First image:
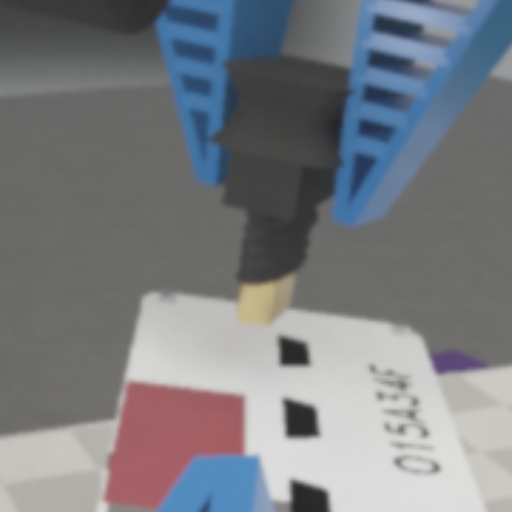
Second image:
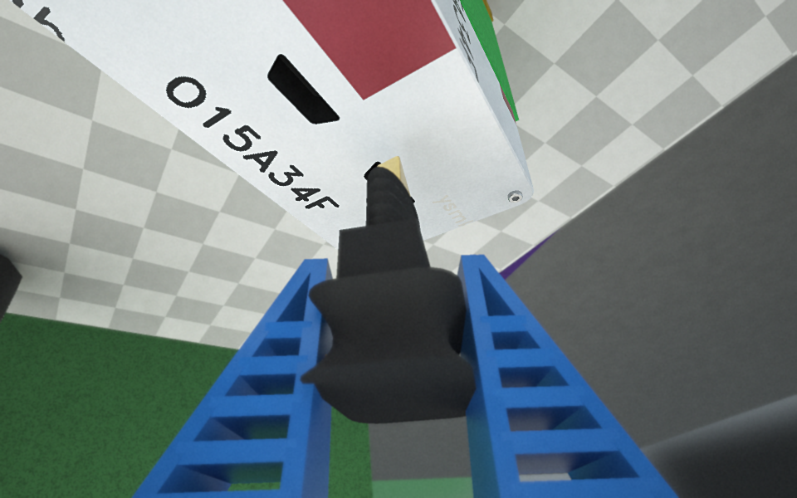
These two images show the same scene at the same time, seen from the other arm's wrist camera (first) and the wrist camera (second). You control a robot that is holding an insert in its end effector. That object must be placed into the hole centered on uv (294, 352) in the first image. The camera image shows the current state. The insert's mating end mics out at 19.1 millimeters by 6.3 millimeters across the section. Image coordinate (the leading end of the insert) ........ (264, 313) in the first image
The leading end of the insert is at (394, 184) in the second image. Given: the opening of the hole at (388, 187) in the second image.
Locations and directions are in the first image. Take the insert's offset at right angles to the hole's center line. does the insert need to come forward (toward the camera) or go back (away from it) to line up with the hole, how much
back, 11 mm
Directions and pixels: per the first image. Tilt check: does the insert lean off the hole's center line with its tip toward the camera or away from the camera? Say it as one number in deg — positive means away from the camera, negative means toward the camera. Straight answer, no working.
0
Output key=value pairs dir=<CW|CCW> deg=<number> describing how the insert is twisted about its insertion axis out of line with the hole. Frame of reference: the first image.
dir=CW deg=20
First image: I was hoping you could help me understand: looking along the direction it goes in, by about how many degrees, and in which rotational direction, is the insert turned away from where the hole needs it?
20° clockwise
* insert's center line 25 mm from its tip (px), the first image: (284, 196)
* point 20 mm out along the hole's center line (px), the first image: (309, 264)
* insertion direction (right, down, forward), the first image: [-0.21, 0.90, 0.38]
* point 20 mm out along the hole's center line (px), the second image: (388, 245)
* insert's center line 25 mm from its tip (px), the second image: (397, 273)
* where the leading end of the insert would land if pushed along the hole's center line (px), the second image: (393, 152)
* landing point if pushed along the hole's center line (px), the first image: (256, 364)
